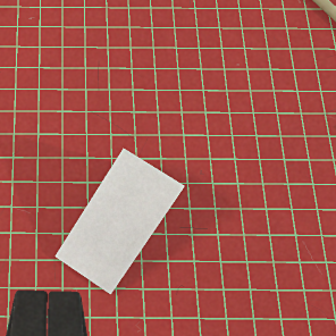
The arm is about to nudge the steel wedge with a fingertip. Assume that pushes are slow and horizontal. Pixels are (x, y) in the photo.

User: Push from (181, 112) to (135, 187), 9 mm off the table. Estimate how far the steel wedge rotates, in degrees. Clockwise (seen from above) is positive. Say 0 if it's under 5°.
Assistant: 0
